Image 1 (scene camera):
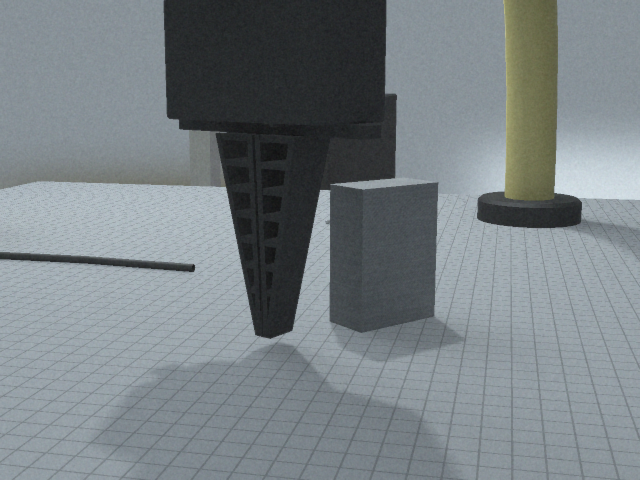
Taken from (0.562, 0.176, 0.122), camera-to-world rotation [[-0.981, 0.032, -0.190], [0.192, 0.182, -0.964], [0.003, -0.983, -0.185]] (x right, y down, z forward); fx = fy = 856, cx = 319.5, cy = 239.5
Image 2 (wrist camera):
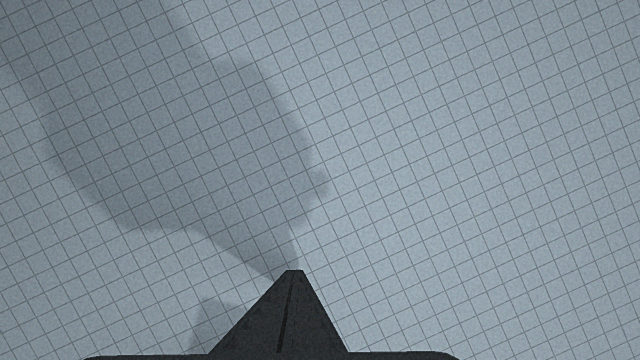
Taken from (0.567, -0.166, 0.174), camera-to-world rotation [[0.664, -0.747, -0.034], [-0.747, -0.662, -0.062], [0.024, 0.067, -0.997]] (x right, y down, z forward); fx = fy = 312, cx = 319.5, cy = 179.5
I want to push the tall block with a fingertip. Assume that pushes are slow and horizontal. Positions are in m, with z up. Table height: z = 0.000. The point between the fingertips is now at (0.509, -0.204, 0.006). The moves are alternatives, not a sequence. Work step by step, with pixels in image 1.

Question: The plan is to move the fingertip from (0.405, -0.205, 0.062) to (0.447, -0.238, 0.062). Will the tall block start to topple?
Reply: Center of mass: (383, 252)
Path: (488, 206) to (385, 199)
The push is 0.062 m up, and the edge of the base is 0.015 m past the center of mass.
Tipping takes table friction over about 0.2, and most tables have more.
Answer: Yes

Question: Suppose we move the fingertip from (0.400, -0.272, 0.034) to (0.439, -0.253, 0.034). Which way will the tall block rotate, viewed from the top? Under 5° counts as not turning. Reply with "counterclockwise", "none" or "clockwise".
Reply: Center of mass: (383, 252)
Path: (449, 239) to (391, 248)
Looking along the push, its line passes 0.009 m right of the center of mass.
Pushing on the right turns it counterclockwise.
Answer: counterclockwise

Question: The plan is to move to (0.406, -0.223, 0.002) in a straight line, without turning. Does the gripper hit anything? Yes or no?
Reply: Path of the gripper's tip: (274, 333) to (467, 319)
Height above the table: 0.006 m to 0.002 m
After 0.036 m, a finger hits the tall block at (363, 190).
Answer: Yes

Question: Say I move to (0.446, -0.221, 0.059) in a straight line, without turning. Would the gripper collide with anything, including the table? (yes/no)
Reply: Path of the gripper's tip: (274, 333) to (396, 211)
Height above the table: 0.006 m to 0.059 m
After 0.046 m, a finger hits the tall block at (363, 189).
Answer: yes

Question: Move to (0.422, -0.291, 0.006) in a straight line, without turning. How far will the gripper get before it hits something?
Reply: Path of the gripper's tip: (274, 333) to (399, 282)
Height above the table: 0.006 m to 0.006 m
After 0.033 m, a finger hits the tall block at (355, 188).
Answer: About 0.033 m
